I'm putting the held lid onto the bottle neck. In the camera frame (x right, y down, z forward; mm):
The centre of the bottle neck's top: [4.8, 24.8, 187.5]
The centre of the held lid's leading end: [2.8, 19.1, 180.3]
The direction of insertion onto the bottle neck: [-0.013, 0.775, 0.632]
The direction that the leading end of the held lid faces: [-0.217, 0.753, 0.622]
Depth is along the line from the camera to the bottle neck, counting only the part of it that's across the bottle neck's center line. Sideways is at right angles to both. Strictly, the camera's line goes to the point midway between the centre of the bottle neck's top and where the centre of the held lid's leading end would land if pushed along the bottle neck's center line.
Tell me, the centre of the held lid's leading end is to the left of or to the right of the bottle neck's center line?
left

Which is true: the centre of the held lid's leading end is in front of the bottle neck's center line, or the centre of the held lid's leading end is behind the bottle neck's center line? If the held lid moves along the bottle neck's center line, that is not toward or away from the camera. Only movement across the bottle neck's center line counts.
in front

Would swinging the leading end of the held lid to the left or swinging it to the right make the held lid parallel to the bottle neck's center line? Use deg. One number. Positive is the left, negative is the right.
-12
